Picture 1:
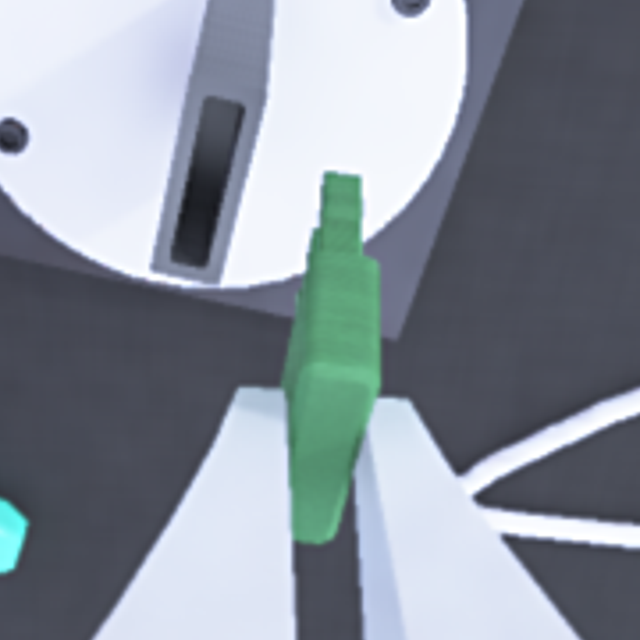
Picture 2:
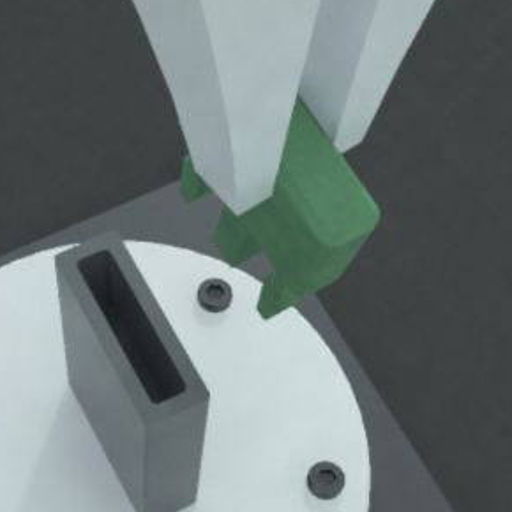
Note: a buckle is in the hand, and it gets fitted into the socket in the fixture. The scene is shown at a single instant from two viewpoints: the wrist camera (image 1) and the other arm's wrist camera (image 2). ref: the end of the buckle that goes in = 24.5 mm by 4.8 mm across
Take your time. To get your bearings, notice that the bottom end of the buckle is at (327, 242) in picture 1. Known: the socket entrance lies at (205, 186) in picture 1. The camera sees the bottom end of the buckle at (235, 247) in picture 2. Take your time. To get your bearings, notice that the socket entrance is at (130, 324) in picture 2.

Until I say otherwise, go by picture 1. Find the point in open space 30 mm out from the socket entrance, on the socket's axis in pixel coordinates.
(184, 312)

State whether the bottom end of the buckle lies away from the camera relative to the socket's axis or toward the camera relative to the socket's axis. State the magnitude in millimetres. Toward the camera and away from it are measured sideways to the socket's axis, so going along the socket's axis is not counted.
Away, 2.4 mm

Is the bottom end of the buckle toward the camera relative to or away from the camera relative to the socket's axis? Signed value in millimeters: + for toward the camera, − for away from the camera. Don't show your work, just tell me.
-2.4

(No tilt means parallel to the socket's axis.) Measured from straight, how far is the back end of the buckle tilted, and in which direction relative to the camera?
10°, away from the camera

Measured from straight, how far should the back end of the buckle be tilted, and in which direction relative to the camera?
10°, toward the camera

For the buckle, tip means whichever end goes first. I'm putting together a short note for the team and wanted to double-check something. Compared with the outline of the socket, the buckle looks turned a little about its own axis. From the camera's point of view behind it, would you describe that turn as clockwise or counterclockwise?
Counterclockwise

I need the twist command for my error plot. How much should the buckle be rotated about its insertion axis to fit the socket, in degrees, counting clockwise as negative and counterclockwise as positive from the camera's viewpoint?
-5°

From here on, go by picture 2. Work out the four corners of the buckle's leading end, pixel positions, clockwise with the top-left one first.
(178, 190), (207, 174), (294, 305), (264, 321)

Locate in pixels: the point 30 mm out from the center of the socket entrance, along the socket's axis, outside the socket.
(129, 211)

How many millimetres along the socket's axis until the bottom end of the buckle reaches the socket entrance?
8.3 mm

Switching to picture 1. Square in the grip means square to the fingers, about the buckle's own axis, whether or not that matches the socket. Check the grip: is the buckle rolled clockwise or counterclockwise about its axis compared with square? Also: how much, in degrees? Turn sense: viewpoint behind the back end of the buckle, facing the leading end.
Clockwise, 3°

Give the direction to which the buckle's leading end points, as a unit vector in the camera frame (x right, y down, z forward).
[0.08, -0.69, 0.72]

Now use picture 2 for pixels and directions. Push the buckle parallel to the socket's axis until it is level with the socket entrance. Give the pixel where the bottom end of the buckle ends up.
(231, 276)

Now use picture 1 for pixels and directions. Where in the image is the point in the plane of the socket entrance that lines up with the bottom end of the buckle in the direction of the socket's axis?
(327, 210)

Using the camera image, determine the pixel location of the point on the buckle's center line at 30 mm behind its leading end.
(320, 421)

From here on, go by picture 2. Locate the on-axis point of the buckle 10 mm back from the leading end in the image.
(247, 219)

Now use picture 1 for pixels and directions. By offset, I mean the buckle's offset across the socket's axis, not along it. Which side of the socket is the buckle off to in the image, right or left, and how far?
Right, 16.2 mm

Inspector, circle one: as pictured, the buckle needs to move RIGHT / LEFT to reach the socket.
Left

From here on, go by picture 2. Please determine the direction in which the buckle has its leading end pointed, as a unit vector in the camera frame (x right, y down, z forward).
[-0.08, 0.31, 0.95]

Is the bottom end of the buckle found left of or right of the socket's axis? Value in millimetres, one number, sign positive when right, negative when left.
13.8
